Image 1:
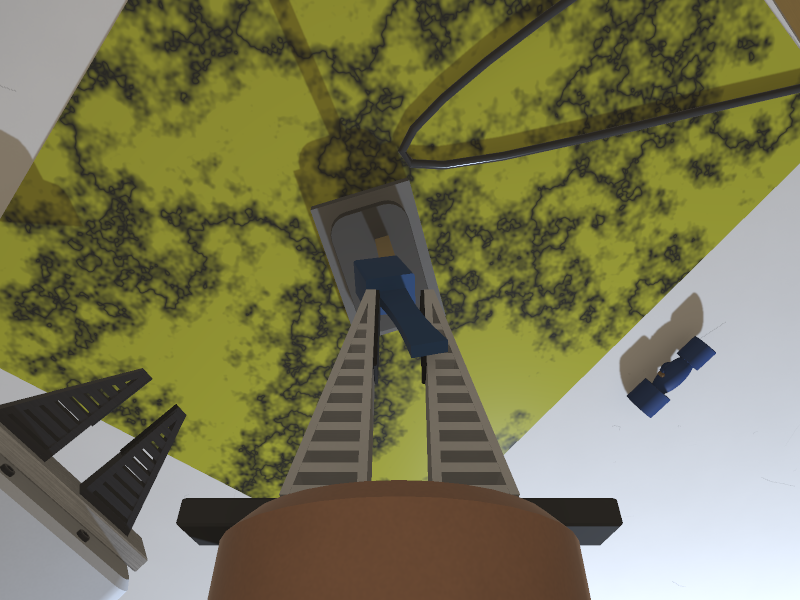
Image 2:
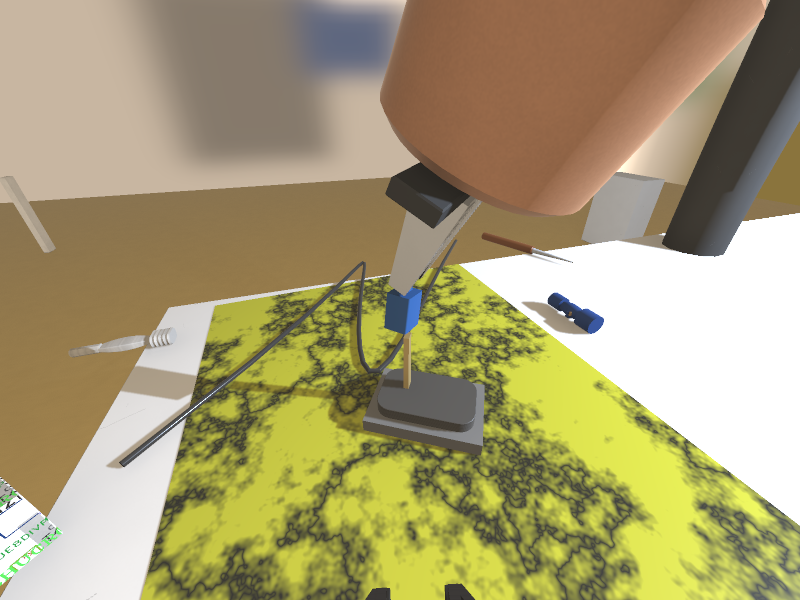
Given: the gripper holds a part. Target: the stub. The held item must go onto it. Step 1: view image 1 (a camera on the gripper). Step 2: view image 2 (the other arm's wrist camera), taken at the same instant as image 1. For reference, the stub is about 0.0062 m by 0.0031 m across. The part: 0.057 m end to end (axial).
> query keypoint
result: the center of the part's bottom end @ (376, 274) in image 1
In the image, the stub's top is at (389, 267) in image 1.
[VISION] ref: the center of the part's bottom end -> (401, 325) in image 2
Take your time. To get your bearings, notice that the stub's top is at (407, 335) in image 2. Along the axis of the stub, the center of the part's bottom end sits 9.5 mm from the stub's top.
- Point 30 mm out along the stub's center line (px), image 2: (407, 287)
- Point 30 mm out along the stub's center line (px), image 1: (398, 297)
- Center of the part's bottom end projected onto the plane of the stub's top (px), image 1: (375, 266)
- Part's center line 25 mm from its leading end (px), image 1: (395, 301)
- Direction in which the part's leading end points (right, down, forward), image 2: [-0.10, 0.92, 0.38]

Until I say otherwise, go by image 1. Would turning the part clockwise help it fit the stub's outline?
No.
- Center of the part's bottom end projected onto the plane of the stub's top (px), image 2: (401, 340)

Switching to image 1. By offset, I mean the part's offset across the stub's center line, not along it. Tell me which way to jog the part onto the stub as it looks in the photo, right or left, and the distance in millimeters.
Right, 5.3 millimeters

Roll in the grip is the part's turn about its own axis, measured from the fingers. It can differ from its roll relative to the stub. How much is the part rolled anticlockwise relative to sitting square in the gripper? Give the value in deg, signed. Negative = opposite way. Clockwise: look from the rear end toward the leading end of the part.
+2
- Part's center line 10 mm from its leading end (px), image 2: (403, 308)
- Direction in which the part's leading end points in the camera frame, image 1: [-0.28, -0.39, 0.88]

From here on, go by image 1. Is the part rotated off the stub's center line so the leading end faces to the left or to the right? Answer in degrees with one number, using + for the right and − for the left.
-10

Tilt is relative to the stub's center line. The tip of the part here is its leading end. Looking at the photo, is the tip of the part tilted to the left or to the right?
To the left.

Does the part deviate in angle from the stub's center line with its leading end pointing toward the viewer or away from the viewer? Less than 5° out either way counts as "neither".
neither
